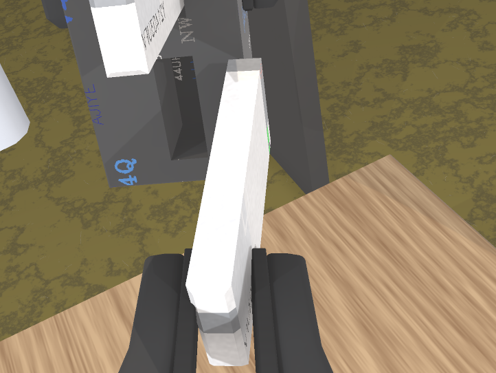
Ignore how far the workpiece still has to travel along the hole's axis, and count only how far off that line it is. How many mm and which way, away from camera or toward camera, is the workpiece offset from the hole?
5.5 mm toward the camera.
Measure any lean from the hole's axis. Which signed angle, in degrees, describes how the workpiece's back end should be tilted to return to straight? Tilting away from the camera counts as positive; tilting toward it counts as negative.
-16°
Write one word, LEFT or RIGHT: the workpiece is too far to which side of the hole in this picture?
RIGHT
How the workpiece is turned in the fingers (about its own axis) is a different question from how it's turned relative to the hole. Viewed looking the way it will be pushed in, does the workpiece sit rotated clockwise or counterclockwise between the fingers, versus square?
counterclockwise
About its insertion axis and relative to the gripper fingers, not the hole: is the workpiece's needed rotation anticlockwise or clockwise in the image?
clockwise
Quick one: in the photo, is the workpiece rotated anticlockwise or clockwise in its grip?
It's rotated anticlockwise in its grip.
